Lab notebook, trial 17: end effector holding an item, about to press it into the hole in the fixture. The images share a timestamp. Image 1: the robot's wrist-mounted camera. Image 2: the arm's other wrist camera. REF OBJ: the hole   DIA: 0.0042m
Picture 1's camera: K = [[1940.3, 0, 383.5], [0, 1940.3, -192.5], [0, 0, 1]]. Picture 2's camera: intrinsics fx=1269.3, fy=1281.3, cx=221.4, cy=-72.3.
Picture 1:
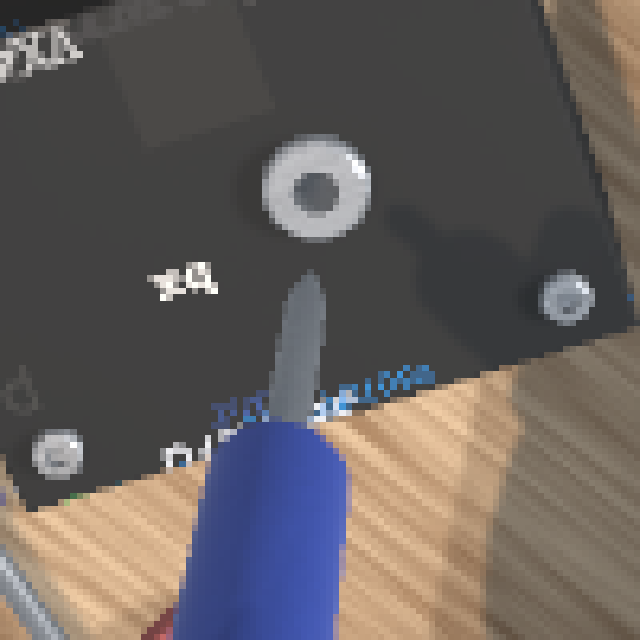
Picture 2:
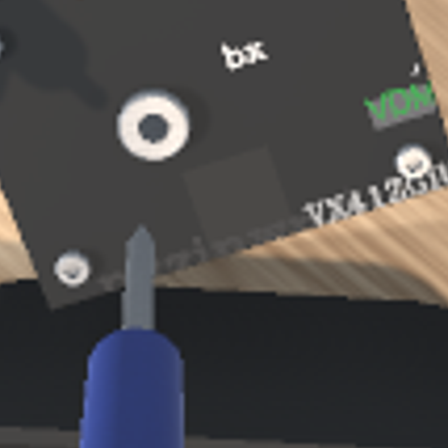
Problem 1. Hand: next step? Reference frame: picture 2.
Tilt the item's tail end 2 degrees left, pivoting on its leading end. Shift the item 0.3 cm towards the camera. Then guide it straight in.
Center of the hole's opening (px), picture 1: (316,193)
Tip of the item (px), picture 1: (311,274)
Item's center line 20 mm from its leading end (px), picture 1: (288,415)
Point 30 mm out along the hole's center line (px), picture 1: (302,374)
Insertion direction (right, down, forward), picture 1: [0.00, -0.25, 0.97]
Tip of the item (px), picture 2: (141,226)
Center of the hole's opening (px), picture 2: (153,128)
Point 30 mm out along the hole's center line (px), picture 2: (139,238)
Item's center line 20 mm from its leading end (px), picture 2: (137,322)
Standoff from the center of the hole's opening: 2.1 cm
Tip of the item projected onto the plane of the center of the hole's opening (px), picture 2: (151,151)
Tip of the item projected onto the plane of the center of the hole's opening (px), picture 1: (319,159)
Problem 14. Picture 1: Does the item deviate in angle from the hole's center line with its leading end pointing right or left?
Right
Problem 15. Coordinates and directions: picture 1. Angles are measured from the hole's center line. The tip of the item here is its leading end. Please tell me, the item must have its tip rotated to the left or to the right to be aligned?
To the left.
